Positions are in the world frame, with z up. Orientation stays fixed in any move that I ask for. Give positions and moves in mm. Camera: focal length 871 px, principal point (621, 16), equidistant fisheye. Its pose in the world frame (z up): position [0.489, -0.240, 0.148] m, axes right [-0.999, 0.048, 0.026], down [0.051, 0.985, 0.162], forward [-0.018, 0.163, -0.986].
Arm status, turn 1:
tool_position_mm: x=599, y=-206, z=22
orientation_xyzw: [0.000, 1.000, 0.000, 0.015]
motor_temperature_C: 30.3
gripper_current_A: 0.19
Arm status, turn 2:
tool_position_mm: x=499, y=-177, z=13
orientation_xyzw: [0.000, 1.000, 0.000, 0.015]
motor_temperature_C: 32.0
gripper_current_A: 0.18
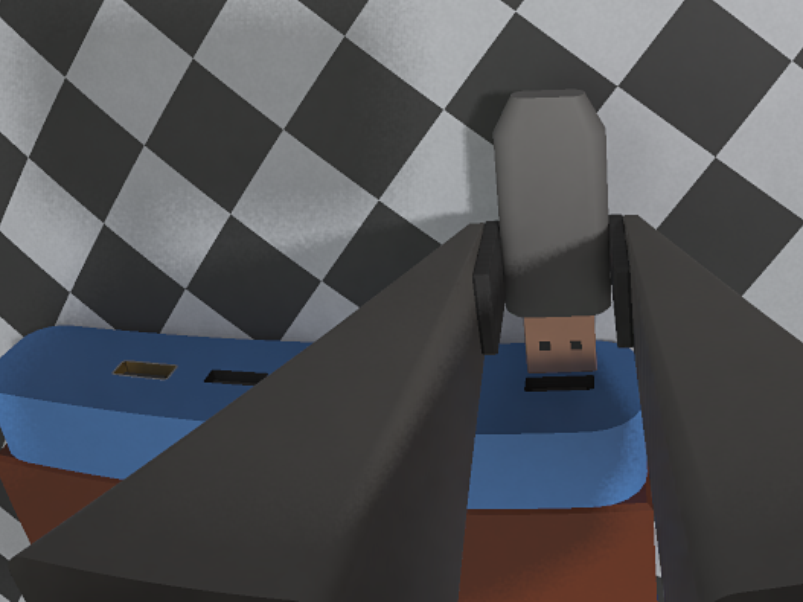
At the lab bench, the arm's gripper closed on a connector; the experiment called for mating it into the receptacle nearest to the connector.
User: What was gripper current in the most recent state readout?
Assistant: 0.18 A
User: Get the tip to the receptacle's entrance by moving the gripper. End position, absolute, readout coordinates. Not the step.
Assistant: x=500, y=-173, z=13
